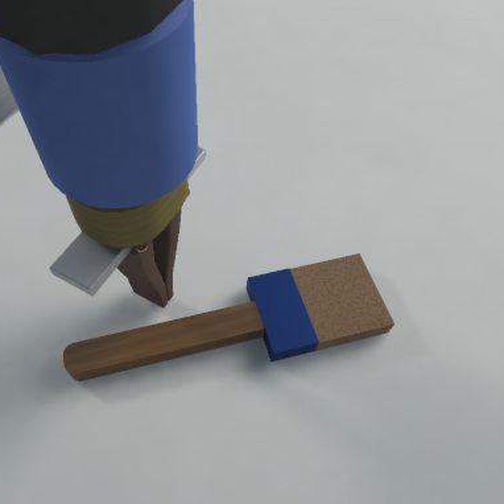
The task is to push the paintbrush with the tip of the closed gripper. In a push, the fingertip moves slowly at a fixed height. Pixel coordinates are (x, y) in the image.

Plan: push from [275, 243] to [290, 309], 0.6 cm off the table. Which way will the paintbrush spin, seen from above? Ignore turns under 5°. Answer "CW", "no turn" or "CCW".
CW
